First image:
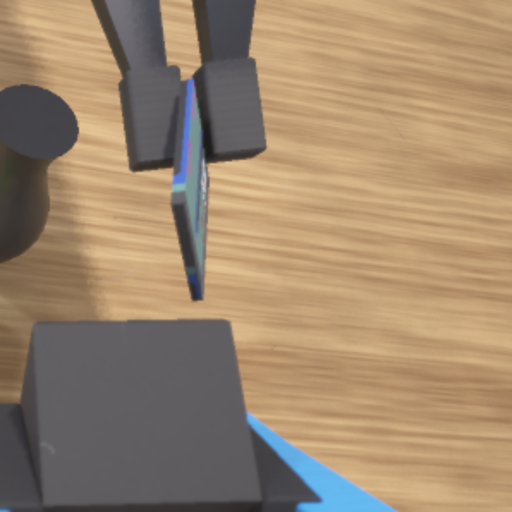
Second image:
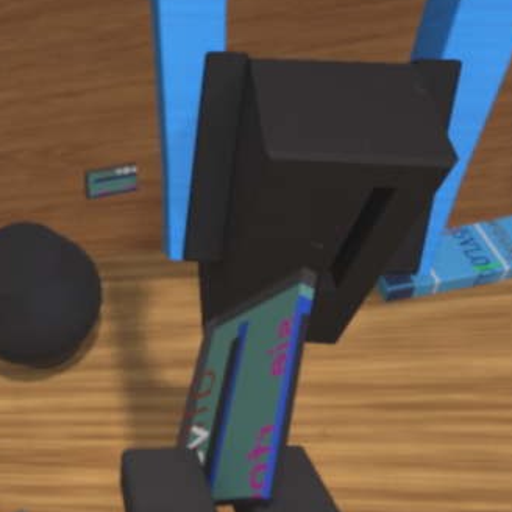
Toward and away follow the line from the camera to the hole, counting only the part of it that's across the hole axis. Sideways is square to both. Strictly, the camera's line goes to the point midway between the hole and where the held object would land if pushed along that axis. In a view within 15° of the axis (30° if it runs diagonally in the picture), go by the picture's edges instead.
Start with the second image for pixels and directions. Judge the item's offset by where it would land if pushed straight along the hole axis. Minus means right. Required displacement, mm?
-15.8 mm
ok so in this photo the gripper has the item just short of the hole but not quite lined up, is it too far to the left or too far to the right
too far to the left
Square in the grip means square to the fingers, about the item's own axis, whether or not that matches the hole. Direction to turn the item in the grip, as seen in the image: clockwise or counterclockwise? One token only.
counterclockwise
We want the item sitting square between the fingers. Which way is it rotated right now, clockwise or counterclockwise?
Right now it's rotated clockwise, by 19°.
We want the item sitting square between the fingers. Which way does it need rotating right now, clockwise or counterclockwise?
It needs rotating counterclockwise, by 19°.
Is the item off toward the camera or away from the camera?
toward the camera
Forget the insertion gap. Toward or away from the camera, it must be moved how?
Away from the camera
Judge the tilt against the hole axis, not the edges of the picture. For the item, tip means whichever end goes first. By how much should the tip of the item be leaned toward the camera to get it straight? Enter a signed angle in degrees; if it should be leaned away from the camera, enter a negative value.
-4°
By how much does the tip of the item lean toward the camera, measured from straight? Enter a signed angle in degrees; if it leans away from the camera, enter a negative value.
4°
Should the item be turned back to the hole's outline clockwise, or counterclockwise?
counterclockwise
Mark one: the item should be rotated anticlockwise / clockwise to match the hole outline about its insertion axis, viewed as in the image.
anticlockwise
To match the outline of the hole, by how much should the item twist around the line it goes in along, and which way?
Anticlockwise, 22°.
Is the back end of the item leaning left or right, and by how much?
Left, 16°
